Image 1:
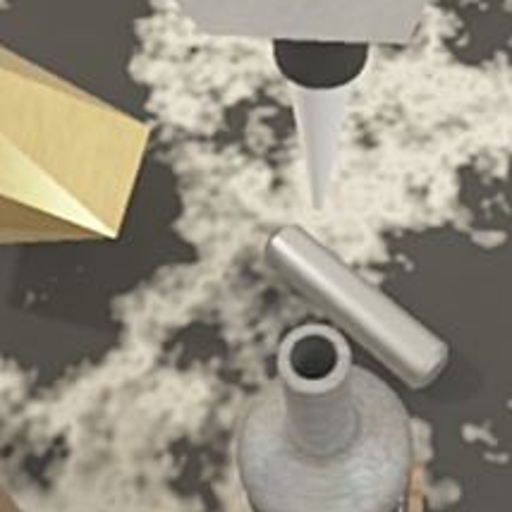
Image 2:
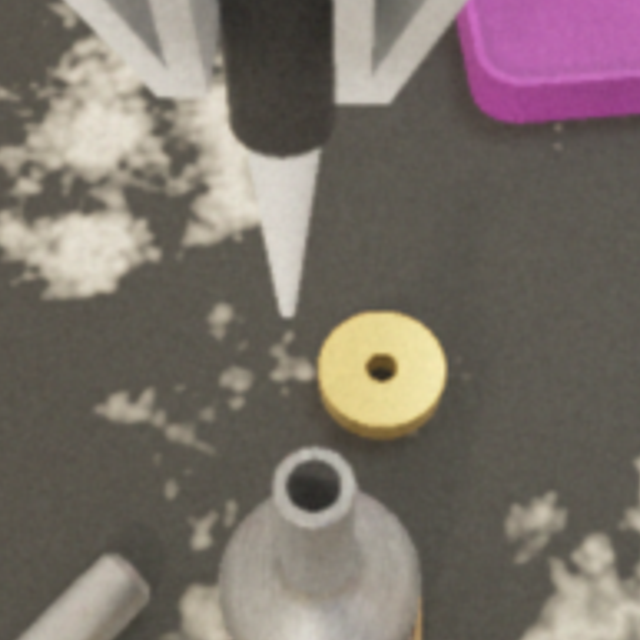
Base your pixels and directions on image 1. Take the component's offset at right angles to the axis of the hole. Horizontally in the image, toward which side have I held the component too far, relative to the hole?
The right.
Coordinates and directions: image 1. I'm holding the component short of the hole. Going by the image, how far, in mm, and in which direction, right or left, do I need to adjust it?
2.9 mm, left
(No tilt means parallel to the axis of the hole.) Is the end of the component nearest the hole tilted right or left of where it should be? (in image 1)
left
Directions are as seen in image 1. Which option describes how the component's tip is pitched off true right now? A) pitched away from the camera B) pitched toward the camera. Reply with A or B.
A
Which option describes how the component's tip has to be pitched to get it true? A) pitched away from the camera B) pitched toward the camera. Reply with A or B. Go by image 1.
B
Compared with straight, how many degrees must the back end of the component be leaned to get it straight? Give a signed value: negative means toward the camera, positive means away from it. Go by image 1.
+2°
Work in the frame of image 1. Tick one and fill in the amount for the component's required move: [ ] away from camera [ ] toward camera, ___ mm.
Toward camera, 1.4 mm
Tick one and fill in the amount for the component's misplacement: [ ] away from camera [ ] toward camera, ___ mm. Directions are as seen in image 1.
Away from camera, 1.4 mm
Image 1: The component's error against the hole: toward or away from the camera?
Away
